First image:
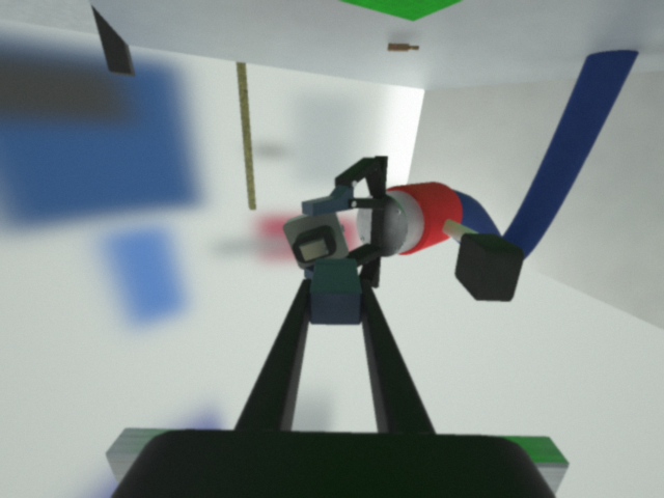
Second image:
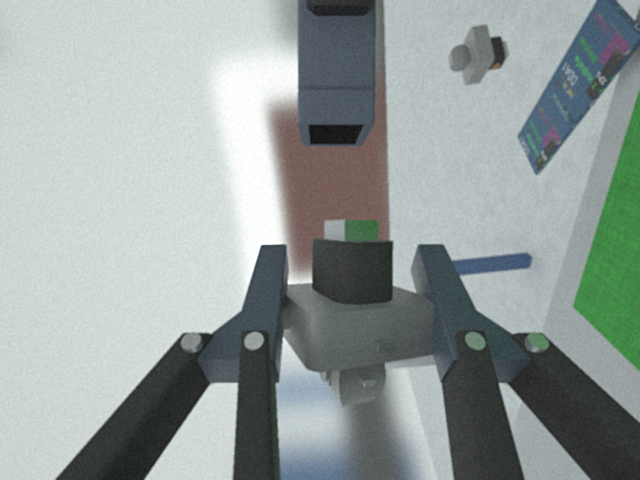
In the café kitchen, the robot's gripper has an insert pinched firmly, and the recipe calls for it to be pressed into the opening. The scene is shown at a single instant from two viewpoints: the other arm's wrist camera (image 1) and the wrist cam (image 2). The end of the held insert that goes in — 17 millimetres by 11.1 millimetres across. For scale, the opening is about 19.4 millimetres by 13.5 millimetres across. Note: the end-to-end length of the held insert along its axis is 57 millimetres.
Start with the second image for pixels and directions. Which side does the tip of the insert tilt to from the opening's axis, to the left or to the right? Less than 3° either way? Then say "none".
none
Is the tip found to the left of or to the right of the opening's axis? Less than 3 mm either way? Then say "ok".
right
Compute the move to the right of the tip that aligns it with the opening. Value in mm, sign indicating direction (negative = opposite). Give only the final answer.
-5
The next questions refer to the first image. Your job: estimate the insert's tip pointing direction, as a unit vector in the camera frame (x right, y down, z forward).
[-0.02, 0.34, -0.94]
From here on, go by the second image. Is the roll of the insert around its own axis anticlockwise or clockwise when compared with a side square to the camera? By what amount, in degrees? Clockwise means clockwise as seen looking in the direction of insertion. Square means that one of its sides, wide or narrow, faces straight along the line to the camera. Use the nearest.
clockwise, 25°
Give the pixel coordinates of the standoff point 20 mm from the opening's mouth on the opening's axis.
(334, 209)
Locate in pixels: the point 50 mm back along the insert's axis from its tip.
(349, 372)
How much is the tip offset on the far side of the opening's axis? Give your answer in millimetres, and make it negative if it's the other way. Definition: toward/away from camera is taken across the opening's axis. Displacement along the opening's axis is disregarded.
16
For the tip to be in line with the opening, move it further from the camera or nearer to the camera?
nearer
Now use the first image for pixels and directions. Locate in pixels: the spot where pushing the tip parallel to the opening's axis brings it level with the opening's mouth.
(310, 263)
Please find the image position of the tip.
(313, 250)
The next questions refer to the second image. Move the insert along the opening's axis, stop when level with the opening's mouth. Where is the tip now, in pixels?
(350, 148)
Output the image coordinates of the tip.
(349, 220)
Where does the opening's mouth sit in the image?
(334, 135)
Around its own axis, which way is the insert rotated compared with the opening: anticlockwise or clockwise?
clockwise
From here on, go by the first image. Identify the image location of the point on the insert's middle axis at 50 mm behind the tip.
(318, 231)
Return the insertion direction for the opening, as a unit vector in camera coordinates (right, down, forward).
[-0.02, 0.34, -0.94]
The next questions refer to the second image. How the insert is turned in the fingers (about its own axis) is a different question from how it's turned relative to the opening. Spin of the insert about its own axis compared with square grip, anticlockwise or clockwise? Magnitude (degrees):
clockwise, 19°
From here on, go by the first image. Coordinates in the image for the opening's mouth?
(335, 272)
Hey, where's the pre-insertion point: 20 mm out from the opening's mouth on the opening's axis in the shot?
(335, 260)
